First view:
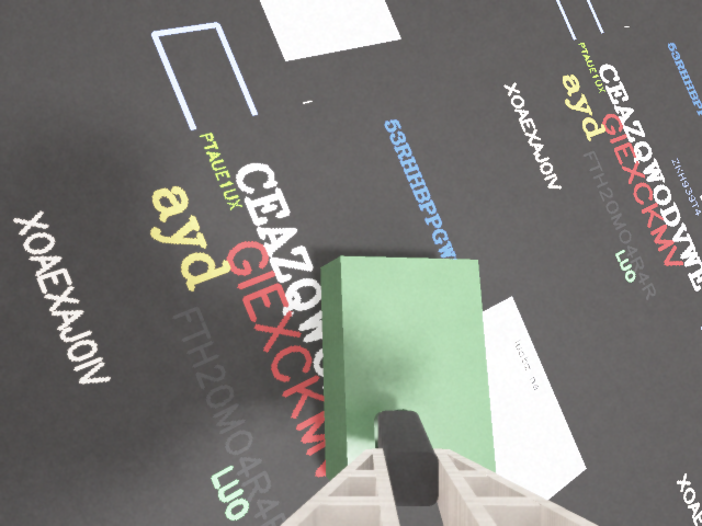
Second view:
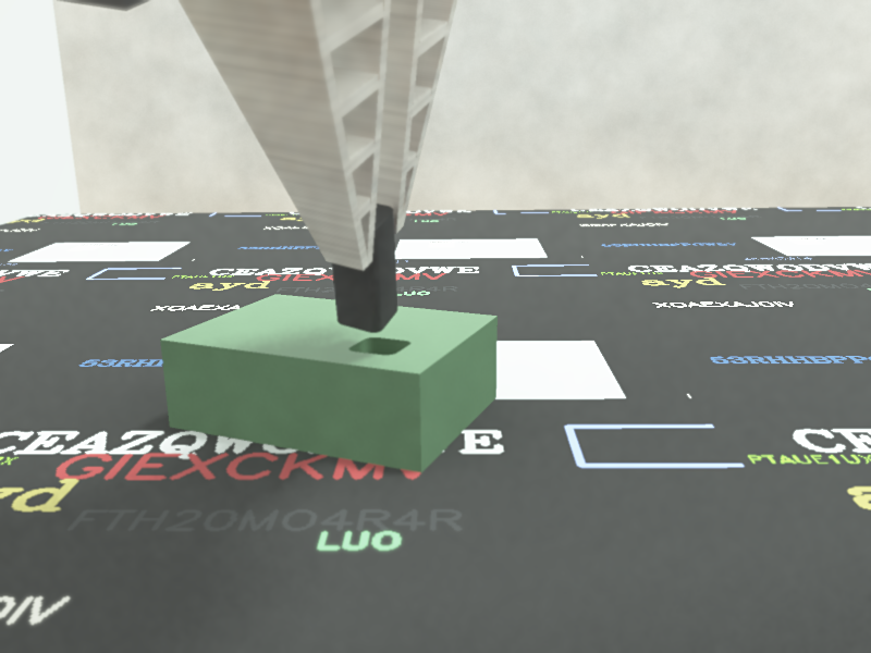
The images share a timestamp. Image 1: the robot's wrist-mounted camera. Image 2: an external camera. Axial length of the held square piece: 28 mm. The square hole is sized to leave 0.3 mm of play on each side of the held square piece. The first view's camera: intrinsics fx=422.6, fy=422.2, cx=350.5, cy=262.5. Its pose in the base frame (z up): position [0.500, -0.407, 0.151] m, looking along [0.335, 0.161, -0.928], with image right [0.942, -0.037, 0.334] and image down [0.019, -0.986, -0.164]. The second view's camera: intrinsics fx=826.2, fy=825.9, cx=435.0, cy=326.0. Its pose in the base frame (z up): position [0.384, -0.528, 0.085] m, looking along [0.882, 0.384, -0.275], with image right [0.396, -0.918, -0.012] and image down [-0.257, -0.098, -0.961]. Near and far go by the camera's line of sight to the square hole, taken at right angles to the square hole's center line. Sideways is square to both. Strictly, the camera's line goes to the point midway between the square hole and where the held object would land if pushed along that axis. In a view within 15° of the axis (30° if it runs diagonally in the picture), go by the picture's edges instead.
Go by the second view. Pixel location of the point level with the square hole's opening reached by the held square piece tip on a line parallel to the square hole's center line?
(368, 347)

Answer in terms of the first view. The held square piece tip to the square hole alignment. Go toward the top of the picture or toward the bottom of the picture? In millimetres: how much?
down, 0.7 mm

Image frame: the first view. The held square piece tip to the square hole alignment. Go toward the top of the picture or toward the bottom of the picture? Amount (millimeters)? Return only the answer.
down, 0.7 mm

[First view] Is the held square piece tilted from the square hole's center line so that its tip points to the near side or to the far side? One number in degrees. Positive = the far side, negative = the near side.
14

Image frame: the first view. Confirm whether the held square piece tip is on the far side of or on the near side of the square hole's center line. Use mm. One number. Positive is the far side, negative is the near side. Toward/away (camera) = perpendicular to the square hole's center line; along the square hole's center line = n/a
-2.9

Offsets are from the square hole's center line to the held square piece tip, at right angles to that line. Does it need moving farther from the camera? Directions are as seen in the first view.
Yes.

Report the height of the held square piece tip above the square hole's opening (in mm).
8.4 mm

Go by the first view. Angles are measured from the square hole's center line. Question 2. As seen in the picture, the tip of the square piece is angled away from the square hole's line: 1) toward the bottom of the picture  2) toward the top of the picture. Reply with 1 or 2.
2

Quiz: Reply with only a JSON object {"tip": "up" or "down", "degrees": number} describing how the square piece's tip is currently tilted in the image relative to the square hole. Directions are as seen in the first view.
{"tip": "up", "degrees": 17}

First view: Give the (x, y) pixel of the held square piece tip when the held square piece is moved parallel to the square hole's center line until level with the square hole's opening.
(386, 425)

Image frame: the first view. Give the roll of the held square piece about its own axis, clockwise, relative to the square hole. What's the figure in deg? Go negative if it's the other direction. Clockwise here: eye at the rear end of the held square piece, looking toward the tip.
1

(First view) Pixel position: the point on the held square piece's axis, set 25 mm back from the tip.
(410, 473)

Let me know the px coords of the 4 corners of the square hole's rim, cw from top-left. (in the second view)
(344, 350), (369, 336), (414, 341), (392, 356)

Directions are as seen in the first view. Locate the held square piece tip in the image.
(398, 431)

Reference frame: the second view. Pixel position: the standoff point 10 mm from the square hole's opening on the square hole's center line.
(378, 306)

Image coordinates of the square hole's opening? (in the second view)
(380, 345)

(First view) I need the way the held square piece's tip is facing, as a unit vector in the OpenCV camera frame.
[0.01, 0.01, 1.00]

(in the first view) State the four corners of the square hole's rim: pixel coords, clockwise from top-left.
(373, 412), (410, 408), (413, 450), (375, 456)

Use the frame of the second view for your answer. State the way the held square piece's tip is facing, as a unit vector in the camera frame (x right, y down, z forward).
[0.01, 0.79, 0.61]

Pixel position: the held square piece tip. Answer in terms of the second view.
(367, 314)

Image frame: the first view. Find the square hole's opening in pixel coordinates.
(393, 431)

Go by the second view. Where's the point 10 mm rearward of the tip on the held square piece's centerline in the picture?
(365, 280)

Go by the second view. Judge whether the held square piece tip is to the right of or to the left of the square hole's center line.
left

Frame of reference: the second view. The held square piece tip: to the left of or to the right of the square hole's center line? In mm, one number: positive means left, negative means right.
2.8

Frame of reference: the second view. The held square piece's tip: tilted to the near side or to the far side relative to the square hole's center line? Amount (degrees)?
far side, 22°

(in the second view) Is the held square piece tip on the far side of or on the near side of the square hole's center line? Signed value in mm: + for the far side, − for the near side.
-1.1

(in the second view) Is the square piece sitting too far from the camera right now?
No
